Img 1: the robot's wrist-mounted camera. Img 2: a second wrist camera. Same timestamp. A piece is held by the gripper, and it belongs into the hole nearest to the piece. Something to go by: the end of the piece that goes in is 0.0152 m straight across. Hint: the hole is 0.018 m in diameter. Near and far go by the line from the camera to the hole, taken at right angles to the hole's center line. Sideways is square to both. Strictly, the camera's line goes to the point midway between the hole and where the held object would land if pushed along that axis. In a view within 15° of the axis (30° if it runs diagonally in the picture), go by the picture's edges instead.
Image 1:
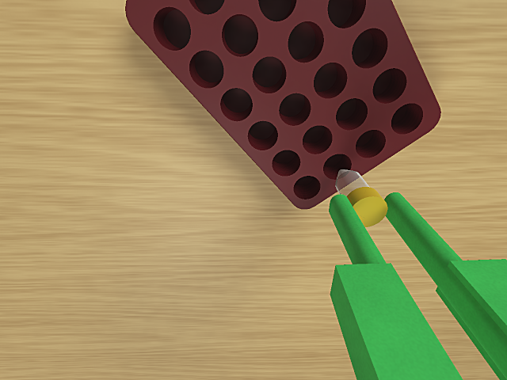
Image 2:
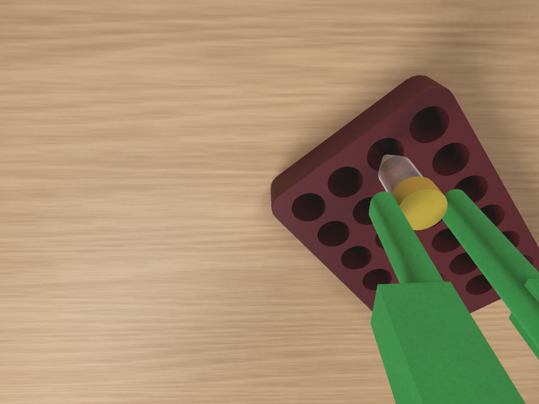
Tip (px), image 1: (341, 172)
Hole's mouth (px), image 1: (337, 167)
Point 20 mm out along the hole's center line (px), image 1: (347, 181)
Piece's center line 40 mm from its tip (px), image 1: (365, 207)
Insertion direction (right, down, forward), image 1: [-0.02, -0.54, 0.84]
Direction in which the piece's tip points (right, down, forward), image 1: [-0.02, -0.54, 0.84]
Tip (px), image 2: (386, 158)
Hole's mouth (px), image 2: (385, 155)
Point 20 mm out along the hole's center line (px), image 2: (398, 174)
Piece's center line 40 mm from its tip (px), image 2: (417, 204)
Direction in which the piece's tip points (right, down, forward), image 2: [-0.02, -0.54, 0.84]
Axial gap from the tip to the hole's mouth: 5.3 mm
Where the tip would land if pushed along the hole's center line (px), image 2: (383, 153)
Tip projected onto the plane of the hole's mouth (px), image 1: (339, 168)
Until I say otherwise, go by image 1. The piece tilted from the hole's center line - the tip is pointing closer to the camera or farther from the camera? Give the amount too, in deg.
0°
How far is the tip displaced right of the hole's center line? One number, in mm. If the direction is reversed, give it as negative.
+0.5
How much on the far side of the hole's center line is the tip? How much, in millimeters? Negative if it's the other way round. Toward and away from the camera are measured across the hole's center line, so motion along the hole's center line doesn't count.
+1.5
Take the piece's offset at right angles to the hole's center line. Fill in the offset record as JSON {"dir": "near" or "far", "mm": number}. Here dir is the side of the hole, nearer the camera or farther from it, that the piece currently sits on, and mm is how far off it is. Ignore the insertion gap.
{"dir": "far", "mm": 1.5}
